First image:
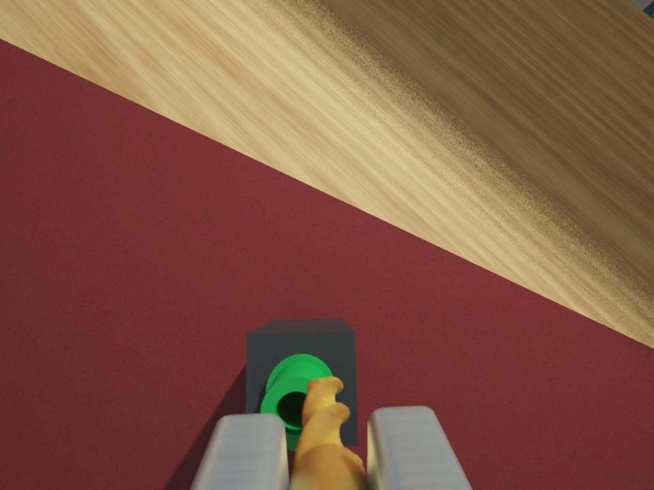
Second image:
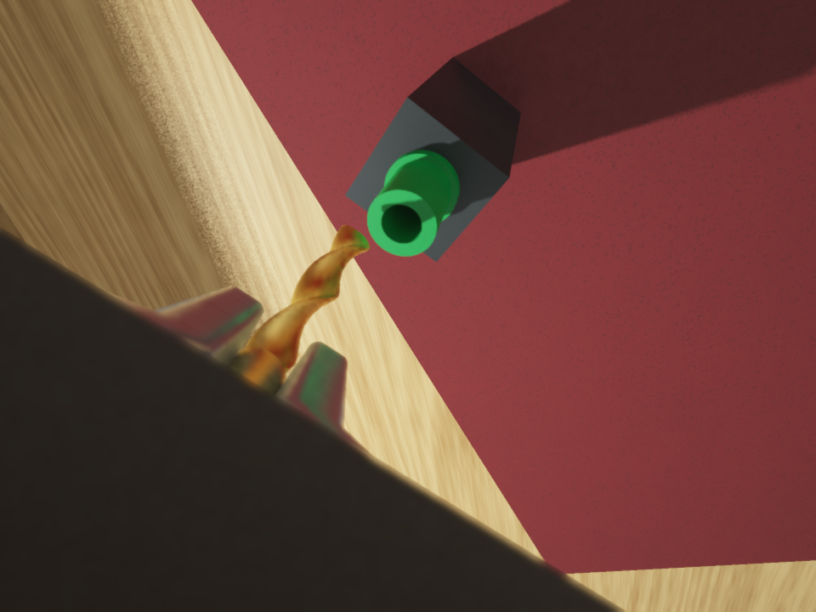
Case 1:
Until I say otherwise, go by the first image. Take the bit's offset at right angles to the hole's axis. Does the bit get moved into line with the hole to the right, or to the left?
left
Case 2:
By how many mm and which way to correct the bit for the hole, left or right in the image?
8 mm left
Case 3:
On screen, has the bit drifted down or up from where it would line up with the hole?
Up
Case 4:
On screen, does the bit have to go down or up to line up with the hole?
Down
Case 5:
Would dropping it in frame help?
Yes
